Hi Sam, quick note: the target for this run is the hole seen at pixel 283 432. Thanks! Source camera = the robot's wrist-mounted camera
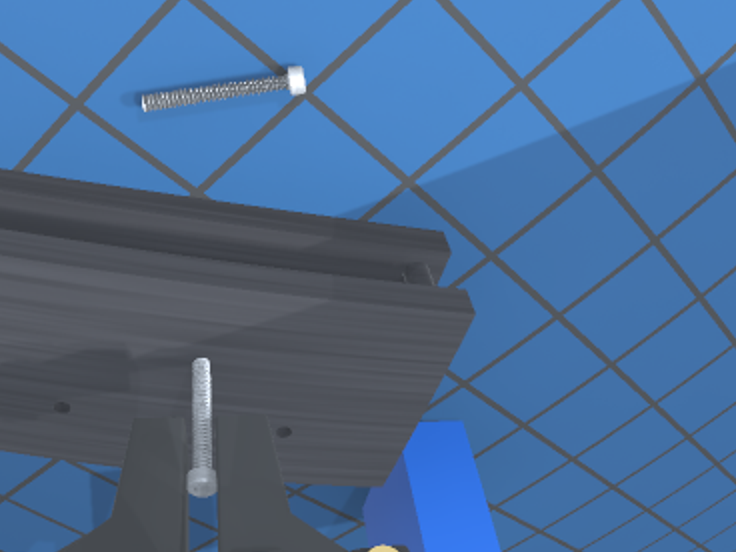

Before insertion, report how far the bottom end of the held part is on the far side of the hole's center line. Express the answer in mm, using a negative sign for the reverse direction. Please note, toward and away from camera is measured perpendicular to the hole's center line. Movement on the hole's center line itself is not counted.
-22.3

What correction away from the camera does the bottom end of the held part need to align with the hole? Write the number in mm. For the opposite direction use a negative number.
22.3

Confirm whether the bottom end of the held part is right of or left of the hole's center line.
left
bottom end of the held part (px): x=201, y=363
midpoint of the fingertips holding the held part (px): x=201, y=443
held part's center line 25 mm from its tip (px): x=202, y=479
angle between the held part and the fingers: 0°
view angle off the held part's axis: 45°
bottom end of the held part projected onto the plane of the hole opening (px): x=201, y=358
